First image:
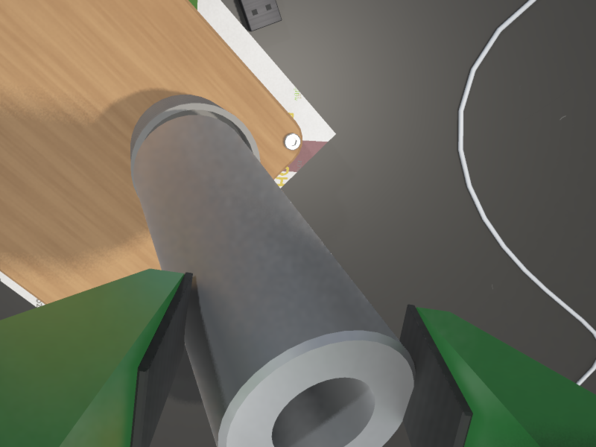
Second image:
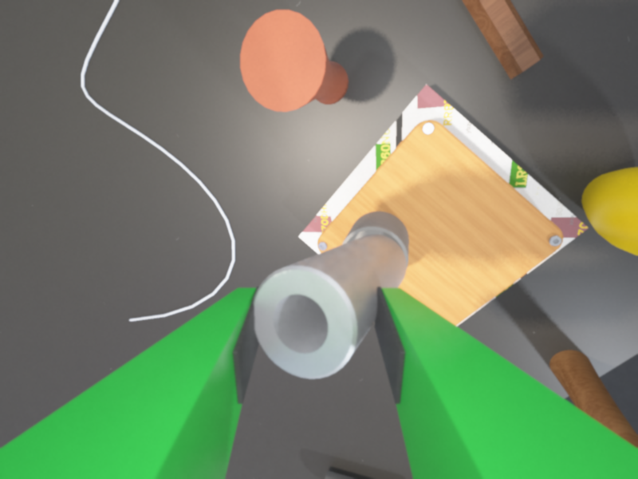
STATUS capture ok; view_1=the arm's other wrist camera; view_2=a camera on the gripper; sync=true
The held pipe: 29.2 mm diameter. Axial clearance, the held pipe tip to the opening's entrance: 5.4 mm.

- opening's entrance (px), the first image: (197, 168)
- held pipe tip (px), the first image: (193, 170)
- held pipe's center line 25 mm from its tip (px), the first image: (217, 217)
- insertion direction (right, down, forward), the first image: [-0.26, -0.28, 0.92]
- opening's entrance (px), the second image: (372, 259)
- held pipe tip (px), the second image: (375, 264)
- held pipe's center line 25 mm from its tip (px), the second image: (361, 275)
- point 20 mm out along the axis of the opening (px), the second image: (367, 276)
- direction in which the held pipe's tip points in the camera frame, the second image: [0.38, -0.11, 0.92]
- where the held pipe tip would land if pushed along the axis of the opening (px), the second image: (376, 260)
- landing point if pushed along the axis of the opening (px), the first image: (190, 166)
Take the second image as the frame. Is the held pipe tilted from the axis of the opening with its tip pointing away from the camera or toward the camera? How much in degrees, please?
10° away
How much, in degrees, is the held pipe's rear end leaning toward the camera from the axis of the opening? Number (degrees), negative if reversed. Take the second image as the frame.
10
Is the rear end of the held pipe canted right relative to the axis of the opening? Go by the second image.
no
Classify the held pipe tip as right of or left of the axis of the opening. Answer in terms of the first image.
left
